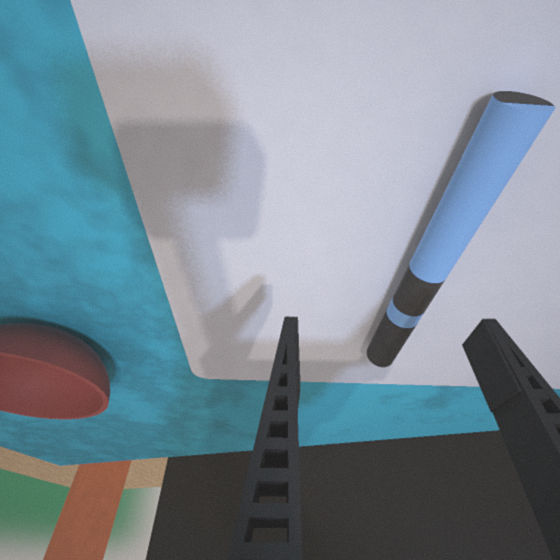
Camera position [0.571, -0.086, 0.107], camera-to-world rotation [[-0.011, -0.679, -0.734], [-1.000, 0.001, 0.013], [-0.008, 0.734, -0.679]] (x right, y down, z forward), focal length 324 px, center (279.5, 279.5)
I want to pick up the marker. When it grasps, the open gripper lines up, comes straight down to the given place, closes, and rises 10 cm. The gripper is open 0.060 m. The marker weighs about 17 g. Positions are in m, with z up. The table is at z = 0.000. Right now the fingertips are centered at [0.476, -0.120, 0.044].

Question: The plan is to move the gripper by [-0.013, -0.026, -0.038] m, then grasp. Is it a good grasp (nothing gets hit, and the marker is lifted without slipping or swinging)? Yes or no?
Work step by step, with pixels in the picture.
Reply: Open fingertips: [351, 275] and [484, 277]
Their height above the table: 0.006 m
Way in: clear.
The fingers overlap it by 0.011 m from their tips.
Width at the pads: 0.016 m
Once gripped, the pads press on it head-on.
Weight: about 17 g
Center of mass: [425, 274], 0.004 m horizontally from the middle of where it's gripped
The pads can hold that.
Answer: Yes

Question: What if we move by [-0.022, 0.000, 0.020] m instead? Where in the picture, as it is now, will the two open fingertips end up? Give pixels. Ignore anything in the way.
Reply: [296, 412] and [466, 414]

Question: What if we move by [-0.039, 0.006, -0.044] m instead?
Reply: [281, 301] and [395, 303]

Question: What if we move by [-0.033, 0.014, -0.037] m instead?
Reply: [265, 305] and [386, 306]

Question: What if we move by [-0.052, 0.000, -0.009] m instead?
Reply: [293, 375] and [418, 377]
